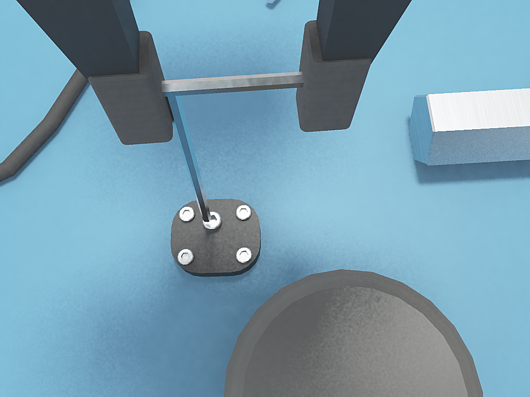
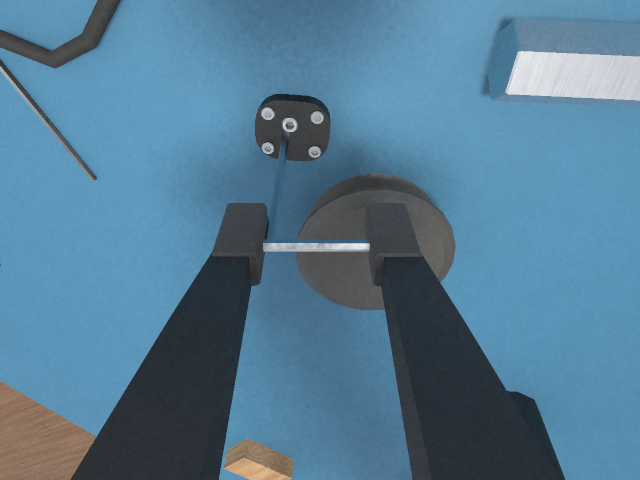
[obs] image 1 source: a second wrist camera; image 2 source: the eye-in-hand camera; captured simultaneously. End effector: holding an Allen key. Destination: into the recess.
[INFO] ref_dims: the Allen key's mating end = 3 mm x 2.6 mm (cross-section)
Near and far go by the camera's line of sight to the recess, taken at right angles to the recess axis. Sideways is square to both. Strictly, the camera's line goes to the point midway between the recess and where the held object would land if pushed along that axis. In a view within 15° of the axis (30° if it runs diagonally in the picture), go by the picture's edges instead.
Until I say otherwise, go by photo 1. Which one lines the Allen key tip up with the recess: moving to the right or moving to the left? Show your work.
Tip at (206, 218), recess at (211, 219)
Gap along the axis ≈ 5.5 mm
Pushed straight in, it lands at (208, 223)
Its miss has a component of 3.9 px to the left
Scale that way ≈ 2.98 px/mm
Offset = 3.9 / 2.98 = 1.3 mm
Answer: Right
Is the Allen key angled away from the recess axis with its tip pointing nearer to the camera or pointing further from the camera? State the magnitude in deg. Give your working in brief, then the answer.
If it were straight, the Allen key would be seen about 19° from end-on
It's seen about 21° from end-on
Its tail end leans 21 - 19 = 2° further from the camera, so its tip points nearer to the camera
Answer: Nearer, 2°
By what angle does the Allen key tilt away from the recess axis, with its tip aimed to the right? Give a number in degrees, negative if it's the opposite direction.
-3
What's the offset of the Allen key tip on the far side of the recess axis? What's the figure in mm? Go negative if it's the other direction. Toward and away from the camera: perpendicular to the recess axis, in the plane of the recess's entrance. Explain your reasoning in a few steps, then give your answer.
Photo 1: tip at (206, 218), recess at (211, 219)
Photo 2: tip at (286, 134), recess at (289, 125)
Let g be the gap along the axis, d the offset away from photo 1's camera, and s the offset to the right in photo 1
s ≈ -1.3 mm
In photo 1 it looks 1.0 mm out along the axis: 0.31 g + 0.95 d + 0.01 s = 1.0
In photo 2 it looks 3.5 mm out along the axis: 0.42 g - 0.76 d - 0.49 s = 3.5
Solving: g = 5.5 mm, d = -0.7 mm
Answer: -0.7
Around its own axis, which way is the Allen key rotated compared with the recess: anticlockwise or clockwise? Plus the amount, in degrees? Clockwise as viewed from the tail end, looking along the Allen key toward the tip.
Unclear from this view: probably between 13° clockwise and 15° anticlockwise. A closer look or another angle would help.
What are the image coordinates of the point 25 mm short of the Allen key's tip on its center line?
(198, 187)
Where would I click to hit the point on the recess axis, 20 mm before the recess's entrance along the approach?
(203, 200)
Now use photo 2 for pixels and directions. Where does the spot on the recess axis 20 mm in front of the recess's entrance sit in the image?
(284, 149)
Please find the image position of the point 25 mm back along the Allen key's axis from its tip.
(281, 162)
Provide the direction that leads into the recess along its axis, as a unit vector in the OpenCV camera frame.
[0.05, -0.63, 0.78]
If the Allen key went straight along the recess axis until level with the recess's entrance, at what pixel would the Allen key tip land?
(287, 128)
